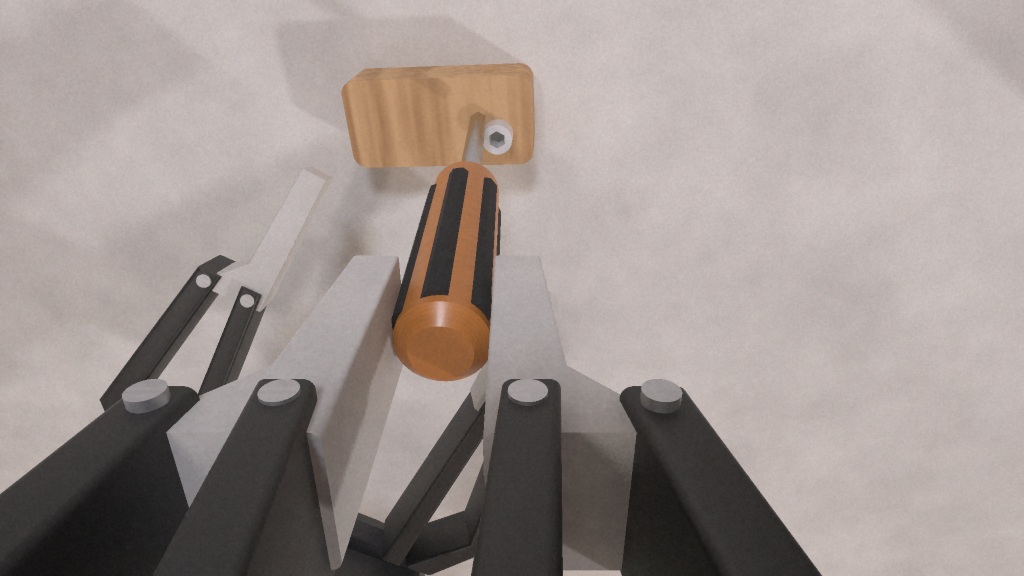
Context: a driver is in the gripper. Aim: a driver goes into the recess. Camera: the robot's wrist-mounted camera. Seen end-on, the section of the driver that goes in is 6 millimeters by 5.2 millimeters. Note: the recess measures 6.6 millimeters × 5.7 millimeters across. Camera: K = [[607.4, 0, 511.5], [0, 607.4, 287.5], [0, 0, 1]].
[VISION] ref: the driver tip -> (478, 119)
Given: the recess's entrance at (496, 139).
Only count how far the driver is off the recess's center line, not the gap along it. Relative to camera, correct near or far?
Far

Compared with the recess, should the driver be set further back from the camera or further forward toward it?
Further back

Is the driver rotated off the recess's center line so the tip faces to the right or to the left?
Left

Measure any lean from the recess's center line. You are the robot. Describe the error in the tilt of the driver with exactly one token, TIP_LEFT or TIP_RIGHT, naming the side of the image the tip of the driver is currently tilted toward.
TIP_LEFT

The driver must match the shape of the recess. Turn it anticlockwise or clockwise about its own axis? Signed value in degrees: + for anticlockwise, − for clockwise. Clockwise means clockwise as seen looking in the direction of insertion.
3

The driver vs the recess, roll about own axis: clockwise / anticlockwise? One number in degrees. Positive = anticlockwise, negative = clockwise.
-3
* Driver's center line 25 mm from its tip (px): (474, 142)
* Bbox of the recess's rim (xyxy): [489, 131, 504, 148]
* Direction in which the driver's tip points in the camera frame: [0.00, -0.53, 0.85]
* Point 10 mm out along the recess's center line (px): (494, 148)
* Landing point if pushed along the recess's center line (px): (478, 117)
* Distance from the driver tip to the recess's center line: 10.4 mm
